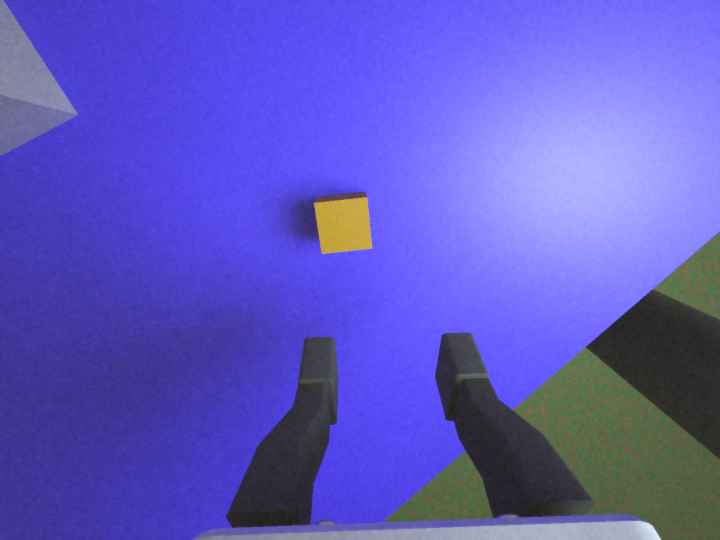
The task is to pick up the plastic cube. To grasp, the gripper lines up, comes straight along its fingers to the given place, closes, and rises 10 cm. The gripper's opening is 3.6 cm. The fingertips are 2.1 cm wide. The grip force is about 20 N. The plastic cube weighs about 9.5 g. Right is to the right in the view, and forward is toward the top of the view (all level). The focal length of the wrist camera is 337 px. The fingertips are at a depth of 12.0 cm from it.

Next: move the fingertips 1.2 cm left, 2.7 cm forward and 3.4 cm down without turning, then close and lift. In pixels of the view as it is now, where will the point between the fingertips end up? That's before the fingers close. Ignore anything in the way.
(353, 257)

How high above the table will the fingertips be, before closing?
2.5 cm

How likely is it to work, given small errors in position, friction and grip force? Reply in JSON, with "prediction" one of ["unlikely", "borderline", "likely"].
{"prediction": "unlikely"}
